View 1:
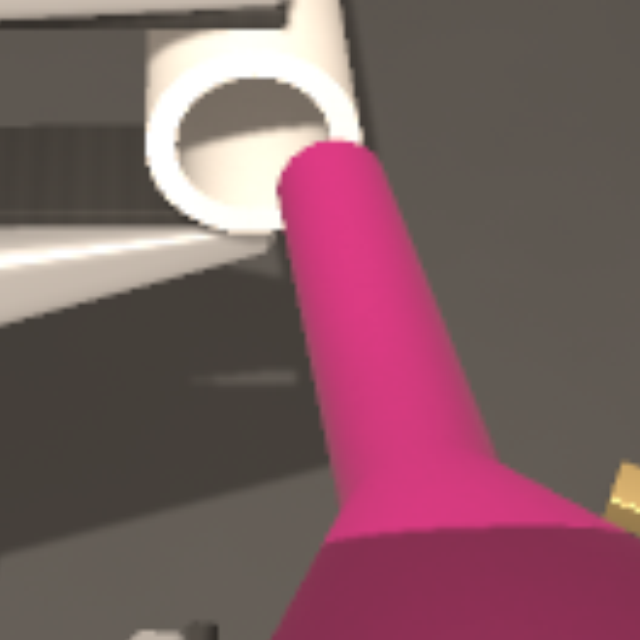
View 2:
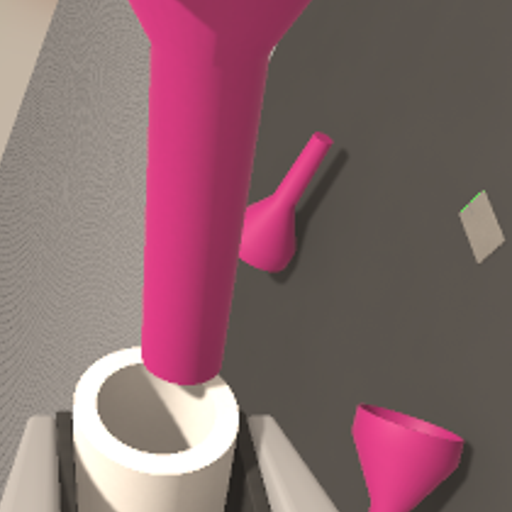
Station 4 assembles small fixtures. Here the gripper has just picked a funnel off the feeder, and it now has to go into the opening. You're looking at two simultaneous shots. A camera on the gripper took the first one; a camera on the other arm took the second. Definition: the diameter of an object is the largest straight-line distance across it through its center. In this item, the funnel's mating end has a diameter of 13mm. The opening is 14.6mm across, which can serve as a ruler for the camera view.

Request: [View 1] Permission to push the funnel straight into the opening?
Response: Not yet. Swing the funnel's rear end 5 deg to the left, pivoting on its tip. Move the funnel 7 mm to the left and 5 mm nearer to the camera. Then slide it straight in.
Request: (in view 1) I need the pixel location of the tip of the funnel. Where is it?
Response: (330, 185)
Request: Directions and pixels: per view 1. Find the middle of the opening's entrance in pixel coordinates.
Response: (253, 144)
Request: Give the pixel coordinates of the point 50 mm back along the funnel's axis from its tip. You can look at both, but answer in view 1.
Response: (445, 574)
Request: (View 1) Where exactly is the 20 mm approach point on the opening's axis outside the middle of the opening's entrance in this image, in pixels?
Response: (262, 273)
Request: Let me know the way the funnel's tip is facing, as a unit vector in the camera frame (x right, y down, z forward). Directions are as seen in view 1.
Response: [-0.16, -0.51, 0.84]
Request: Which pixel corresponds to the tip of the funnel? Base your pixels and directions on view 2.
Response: (181, 357)
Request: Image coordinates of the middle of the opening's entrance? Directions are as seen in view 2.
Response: (155, 406)
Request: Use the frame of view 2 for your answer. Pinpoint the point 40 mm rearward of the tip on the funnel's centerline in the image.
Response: (207, 73)
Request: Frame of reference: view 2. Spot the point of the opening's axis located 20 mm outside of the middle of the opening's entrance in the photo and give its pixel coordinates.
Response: (168, 281)
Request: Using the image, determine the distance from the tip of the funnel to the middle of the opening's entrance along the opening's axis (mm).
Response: 1 mm
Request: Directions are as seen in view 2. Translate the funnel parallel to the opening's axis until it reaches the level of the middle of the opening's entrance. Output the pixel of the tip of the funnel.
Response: (180, 361)
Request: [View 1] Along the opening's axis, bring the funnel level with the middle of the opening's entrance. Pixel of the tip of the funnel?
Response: (330, 182)
